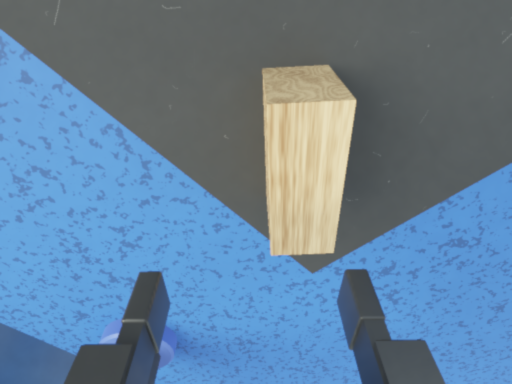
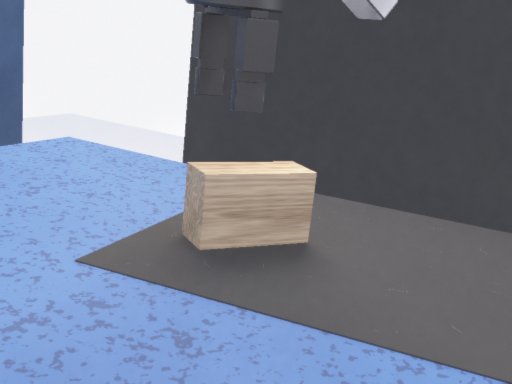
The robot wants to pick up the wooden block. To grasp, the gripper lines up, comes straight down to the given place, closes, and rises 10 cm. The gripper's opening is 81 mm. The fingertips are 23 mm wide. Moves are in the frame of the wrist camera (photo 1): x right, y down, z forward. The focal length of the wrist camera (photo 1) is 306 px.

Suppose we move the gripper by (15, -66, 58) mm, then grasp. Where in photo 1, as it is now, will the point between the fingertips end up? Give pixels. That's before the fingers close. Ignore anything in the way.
(277, 159)

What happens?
It's held firmly, and lifts cleanly.

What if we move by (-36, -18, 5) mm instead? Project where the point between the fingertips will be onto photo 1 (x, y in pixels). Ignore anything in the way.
(179, 246)

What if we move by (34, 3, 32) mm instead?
(313, 274)
